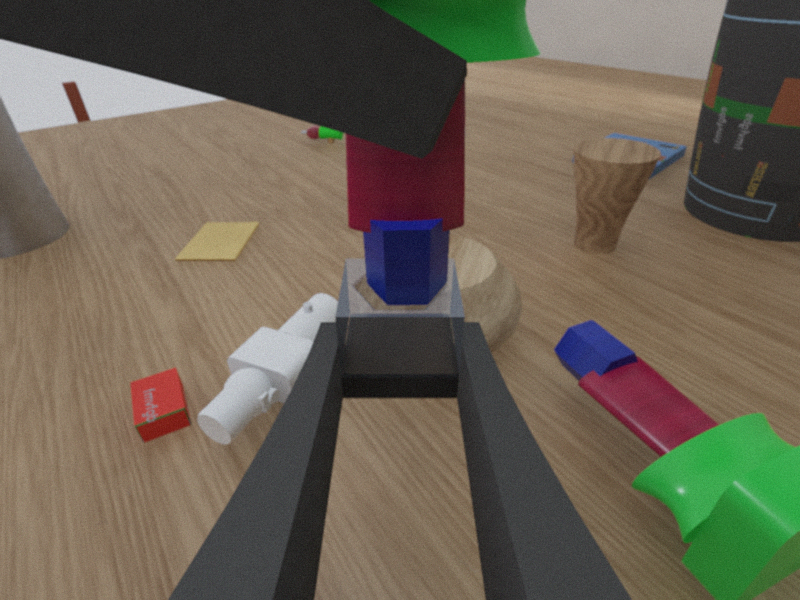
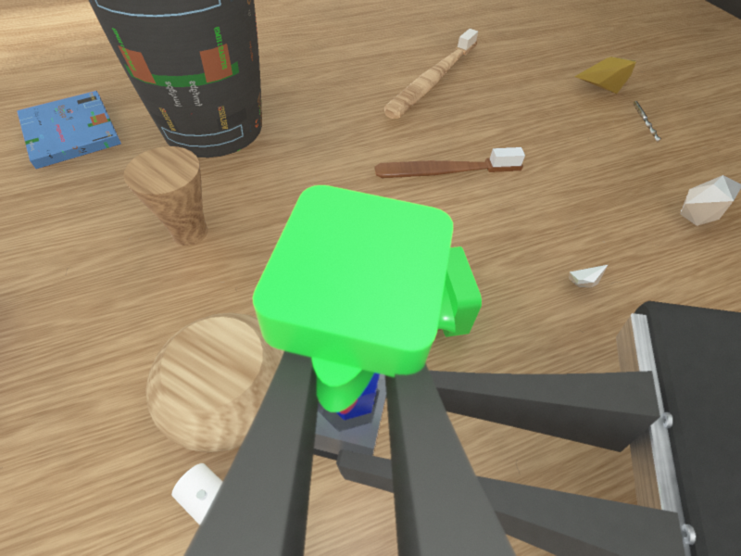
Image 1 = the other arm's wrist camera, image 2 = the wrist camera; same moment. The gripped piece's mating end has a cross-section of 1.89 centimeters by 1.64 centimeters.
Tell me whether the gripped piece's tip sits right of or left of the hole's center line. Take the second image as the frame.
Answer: right
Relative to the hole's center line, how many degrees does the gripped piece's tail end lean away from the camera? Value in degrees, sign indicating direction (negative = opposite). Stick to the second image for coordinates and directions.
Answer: -1
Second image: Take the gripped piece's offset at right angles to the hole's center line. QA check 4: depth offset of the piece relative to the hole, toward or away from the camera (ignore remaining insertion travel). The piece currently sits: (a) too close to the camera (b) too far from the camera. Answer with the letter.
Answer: b
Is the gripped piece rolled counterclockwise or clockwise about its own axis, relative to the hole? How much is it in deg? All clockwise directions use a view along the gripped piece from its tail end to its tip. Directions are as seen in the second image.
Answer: 0°
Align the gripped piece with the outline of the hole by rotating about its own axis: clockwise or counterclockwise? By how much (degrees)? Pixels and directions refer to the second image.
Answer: 0°
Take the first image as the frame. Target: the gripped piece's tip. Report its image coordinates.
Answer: (407, 285)
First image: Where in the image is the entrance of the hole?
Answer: (399, 284)
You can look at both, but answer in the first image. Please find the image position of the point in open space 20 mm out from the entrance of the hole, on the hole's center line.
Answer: (399, 206)
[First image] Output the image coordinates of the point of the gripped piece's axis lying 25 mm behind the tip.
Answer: (405, 184)
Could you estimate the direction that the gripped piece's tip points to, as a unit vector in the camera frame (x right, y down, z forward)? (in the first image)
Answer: [0.02, 0.81, 0.59]
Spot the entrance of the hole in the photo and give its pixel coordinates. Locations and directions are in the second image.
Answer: (347, 399)
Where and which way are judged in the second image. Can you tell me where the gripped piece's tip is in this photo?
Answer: (351, 394)
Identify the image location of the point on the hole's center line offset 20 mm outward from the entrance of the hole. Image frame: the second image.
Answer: (348, 373)
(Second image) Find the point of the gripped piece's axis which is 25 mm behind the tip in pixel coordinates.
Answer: (353, 363)
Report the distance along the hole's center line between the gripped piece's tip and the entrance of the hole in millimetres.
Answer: 0.4 mm
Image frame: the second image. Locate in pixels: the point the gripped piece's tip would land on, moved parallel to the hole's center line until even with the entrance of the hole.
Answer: (351, 395)
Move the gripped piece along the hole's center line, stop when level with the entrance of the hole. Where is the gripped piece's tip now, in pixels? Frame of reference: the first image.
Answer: (407, 286)
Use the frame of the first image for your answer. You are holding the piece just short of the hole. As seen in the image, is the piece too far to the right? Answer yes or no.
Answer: Yes
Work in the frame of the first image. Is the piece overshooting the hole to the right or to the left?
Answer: right
